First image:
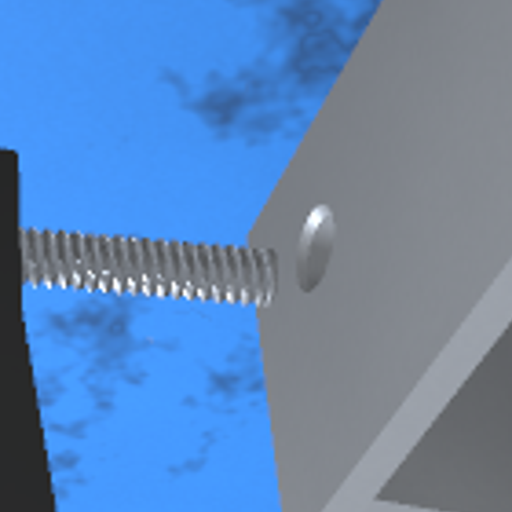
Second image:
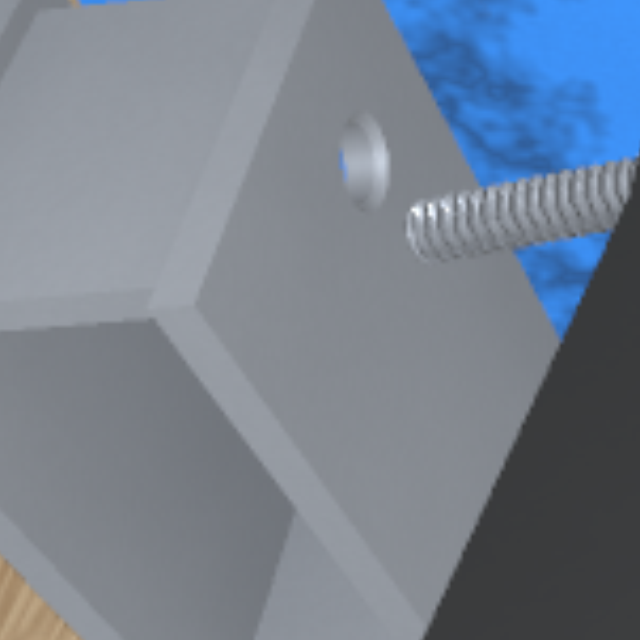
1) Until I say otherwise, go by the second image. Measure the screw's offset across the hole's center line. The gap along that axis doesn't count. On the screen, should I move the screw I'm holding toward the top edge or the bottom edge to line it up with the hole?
top
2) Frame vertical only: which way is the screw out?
Toward the bottom
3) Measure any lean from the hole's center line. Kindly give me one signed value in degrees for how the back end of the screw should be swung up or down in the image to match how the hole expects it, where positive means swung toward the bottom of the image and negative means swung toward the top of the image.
+5°
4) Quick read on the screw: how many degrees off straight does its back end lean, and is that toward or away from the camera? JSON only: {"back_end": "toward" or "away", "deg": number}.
{"back_end": "toward", "deg": 7}
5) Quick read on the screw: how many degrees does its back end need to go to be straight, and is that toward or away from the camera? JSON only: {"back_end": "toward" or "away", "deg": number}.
{"back_end": "away", "deg": 7}
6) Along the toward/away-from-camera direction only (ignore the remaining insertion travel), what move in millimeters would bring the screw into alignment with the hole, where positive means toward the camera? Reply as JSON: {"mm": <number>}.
{"mm": -3}
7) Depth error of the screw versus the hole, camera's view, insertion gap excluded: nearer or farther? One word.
nearer
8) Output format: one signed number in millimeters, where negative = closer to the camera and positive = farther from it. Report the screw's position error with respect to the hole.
-3
